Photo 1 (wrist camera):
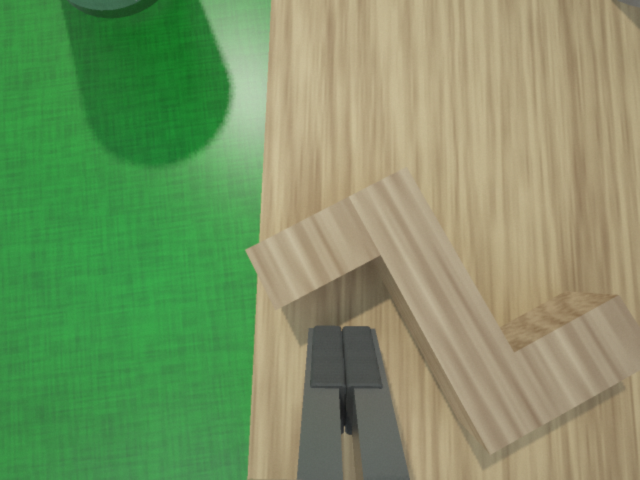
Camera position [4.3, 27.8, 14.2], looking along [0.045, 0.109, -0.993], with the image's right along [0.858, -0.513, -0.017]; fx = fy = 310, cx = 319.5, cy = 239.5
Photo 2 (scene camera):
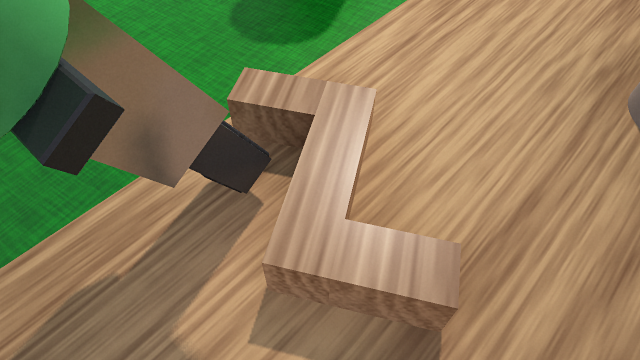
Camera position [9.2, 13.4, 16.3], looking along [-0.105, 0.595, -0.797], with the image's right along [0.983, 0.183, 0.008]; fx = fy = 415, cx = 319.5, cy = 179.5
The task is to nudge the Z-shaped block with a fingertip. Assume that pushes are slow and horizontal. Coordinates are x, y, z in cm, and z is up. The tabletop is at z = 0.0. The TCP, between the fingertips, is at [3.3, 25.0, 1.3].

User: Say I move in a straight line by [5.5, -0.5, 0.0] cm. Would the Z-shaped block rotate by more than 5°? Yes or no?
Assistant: No

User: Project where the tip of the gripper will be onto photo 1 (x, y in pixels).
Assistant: [463, 289]

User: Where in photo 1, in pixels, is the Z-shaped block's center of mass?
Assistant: [433, 300]

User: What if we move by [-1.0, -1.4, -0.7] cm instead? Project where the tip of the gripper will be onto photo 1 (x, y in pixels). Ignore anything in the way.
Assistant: [337, 385]

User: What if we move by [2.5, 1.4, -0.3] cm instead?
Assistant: [373, 286]
